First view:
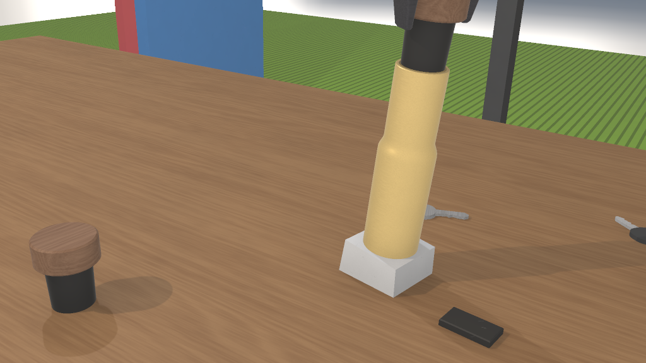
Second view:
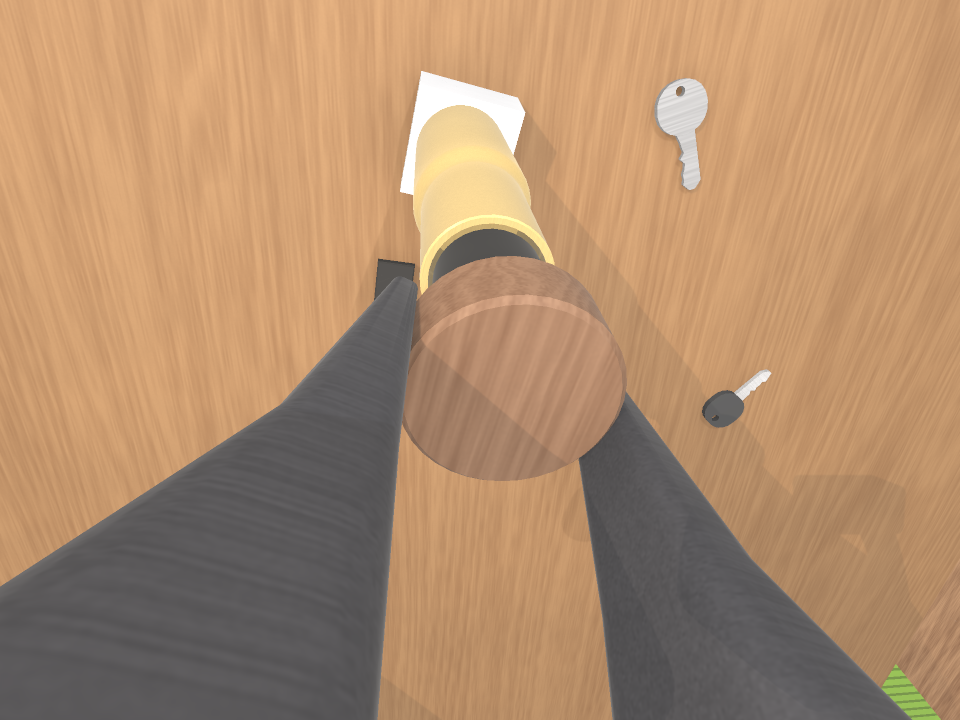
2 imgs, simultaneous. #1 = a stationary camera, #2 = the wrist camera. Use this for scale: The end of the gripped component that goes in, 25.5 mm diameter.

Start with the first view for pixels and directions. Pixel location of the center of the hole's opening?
x=422, y=65

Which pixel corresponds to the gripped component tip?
x=422, y=65

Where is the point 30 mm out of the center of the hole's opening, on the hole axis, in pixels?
x=432, y=9

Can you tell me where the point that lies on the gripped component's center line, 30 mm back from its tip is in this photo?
x=432, y=9

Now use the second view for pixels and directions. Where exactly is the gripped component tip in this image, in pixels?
x=488, y=282

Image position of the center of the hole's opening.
x=488, y=281

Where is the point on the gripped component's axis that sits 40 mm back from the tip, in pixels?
x=511, y=392

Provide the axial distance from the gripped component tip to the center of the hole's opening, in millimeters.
0.2 mm

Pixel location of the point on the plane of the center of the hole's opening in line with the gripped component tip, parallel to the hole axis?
x=488, y=281

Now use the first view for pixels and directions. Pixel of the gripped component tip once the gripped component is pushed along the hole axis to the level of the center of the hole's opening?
x=422, y=65
